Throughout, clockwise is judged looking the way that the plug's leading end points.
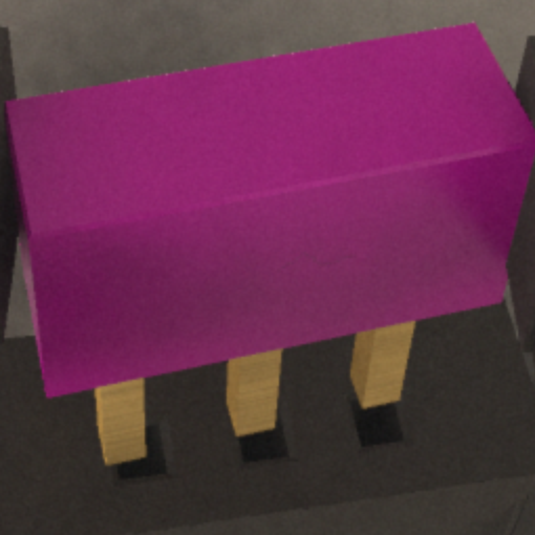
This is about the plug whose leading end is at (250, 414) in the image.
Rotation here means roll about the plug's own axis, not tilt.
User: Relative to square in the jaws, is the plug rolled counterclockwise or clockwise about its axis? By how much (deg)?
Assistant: Counterclockwise, 15 degrees
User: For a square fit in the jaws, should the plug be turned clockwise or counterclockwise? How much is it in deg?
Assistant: Clockwise, 15 degrees
